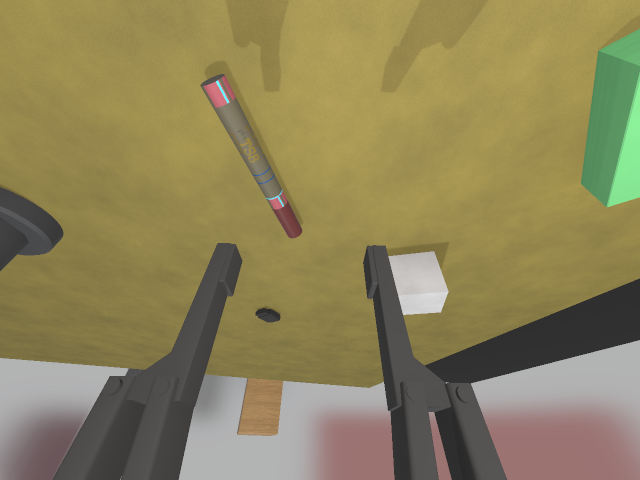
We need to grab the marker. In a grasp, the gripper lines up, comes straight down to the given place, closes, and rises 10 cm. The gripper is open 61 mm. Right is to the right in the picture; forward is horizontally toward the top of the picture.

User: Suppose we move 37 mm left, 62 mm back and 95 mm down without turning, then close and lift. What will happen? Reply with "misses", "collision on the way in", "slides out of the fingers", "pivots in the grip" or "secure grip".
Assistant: secure grip

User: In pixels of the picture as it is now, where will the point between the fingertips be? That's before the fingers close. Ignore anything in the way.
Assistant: [272, 211]

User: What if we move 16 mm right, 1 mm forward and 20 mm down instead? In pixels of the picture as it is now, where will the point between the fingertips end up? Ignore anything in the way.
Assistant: [334, 222]

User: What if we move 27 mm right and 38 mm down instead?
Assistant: [352, 202]

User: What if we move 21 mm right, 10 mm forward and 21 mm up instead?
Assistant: [349, 281]

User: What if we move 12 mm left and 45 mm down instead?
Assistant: [287, 193]
